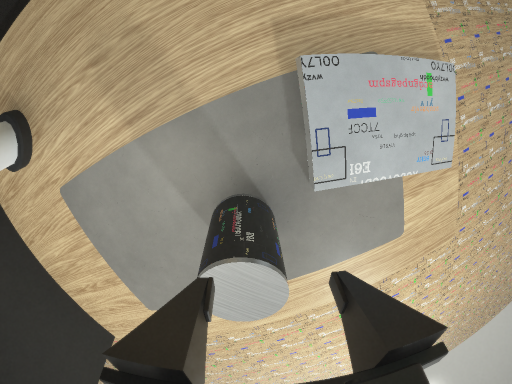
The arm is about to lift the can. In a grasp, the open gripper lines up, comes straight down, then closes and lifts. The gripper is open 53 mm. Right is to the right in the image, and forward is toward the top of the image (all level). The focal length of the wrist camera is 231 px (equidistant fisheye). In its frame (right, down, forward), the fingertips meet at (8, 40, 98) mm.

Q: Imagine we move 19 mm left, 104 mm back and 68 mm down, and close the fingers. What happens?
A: It slips out as the fingers close.

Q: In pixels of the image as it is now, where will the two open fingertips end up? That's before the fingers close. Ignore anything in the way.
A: (214, 303) and (269, 303)

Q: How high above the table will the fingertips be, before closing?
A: 89 mm
